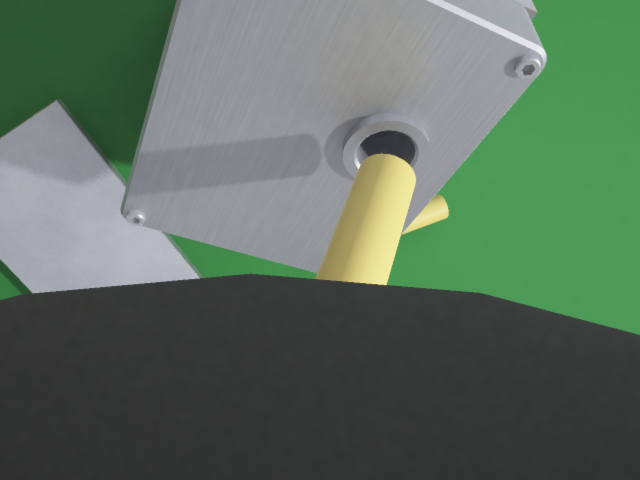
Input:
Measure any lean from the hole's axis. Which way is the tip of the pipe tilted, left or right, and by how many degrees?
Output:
Right, 17 degrees

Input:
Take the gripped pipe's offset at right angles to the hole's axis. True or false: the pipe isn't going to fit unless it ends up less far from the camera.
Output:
False

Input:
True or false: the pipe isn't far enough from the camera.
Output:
True

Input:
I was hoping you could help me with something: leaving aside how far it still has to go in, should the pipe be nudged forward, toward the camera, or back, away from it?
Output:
back

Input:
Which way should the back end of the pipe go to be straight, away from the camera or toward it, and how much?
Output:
Away from the camera, 4 degrees.

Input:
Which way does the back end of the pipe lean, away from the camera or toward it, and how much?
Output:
Toward the camera, 4 degrees.

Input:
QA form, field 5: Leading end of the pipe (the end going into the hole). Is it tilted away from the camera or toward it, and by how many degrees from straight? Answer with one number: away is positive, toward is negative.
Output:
4°
